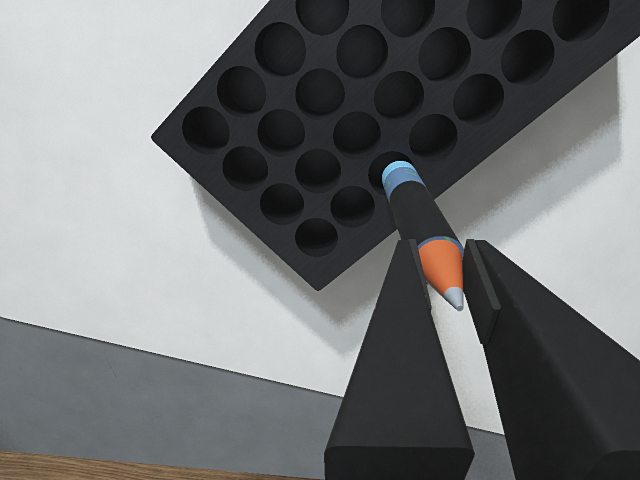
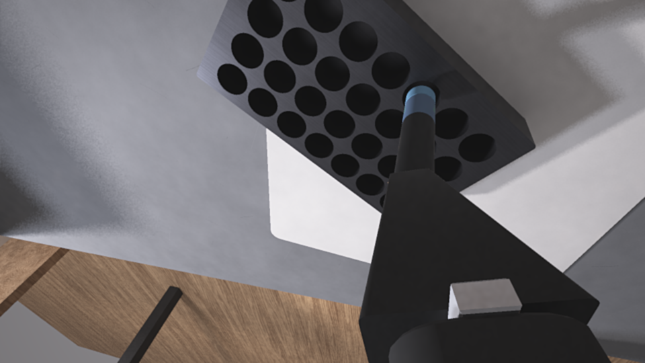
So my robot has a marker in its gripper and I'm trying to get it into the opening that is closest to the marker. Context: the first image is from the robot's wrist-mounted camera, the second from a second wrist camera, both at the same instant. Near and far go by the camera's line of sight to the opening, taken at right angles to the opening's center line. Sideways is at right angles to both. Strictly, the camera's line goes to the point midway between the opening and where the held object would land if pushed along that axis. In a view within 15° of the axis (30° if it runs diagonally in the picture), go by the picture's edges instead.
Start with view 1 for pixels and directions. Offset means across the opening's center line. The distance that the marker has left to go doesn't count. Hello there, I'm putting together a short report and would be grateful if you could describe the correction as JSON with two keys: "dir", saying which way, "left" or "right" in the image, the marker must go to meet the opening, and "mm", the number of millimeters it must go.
{"dir": "left", "mm": 3.0}
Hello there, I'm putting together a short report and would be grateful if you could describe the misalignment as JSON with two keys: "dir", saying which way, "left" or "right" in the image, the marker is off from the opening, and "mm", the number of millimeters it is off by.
{"dir": "right", "mm": 3.0}
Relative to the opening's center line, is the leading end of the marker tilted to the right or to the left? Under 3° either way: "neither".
neither
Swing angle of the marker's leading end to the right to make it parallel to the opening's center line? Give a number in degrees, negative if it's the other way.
0
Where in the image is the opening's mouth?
(391, 174)
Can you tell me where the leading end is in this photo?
(399, 177)
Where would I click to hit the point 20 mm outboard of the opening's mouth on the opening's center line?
(396, 185)
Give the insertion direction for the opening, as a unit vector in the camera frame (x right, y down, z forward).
[0.03, -0.42, 0.90]
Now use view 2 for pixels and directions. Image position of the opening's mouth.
(421, 98)
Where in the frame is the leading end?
(420, 98)
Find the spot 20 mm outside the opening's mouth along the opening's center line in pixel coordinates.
(420, 113)
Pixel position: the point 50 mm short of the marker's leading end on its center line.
(416, 140)
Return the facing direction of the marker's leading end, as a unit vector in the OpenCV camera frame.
[0.26, -0.64, 0.72]
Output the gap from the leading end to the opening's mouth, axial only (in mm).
6.4 mm
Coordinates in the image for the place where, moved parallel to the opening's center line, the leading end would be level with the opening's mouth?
(421, 94)
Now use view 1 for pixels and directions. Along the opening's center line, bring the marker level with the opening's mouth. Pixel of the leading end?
(397, 173)
